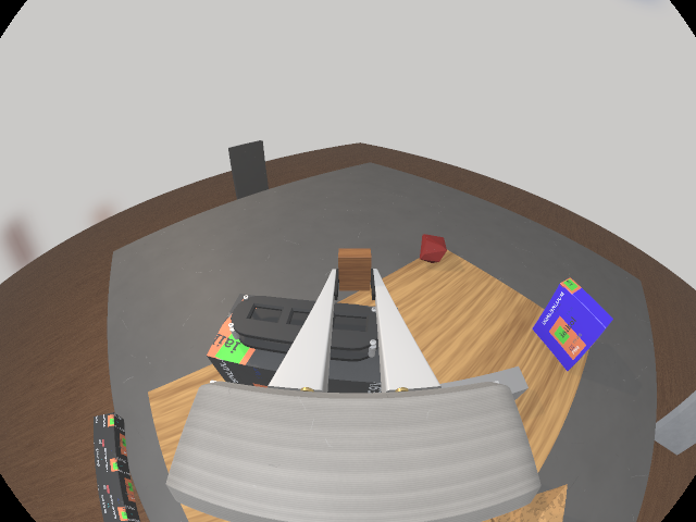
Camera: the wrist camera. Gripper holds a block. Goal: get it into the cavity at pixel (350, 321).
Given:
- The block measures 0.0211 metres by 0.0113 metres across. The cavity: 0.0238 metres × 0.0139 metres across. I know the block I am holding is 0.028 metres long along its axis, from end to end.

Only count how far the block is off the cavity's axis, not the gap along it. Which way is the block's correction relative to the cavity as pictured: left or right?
Left
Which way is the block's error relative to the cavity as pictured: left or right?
Right
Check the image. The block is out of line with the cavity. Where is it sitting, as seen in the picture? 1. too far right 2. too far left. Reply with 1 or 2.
1
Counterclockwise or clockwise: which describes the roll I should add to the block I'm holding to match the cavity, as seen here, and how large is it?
Clockwise, 5°.
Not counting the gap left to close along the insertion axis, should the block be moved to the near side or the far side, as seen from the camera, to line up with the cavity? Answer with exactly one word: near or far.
near
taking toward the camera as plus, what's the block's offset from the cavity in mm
-11.4 mm
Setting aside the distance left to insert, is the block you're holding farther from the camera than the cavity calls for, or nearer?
Farther
